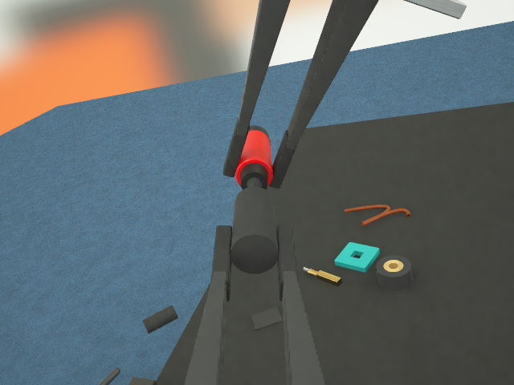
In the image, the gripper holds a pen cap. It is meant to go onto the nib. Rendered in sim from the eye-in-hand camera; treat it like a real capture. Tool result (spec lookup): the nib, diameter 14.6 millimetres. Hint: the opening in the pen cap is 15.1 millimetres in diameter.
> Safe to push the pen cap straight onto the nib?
Yes. It's lined up and straight, so push it straight on.
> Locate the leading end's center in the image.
(254, 203)
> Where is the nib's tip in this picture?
(254, 190)
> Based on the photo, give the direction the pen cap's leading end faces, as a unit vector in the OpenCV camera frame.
[-0.01, -0.46, 0.89]
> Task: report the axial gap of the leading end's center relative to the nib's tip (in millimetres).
13.3
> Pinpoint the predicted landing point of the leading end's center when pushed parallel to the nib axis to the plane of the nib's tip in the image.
(254, 190)
